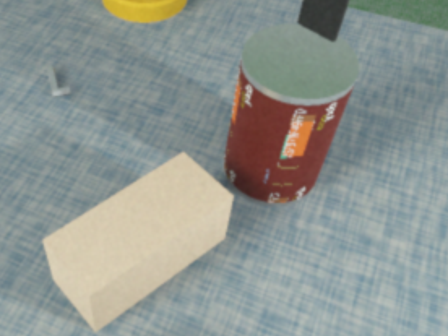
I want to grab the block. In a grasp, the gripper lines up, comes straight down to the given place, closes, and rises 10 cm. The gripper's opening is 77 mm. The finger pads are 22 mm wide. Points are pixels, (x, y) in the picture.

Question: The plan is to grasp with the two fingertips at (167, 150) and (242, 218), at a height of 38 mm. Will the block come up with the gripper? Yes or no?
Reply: Yes
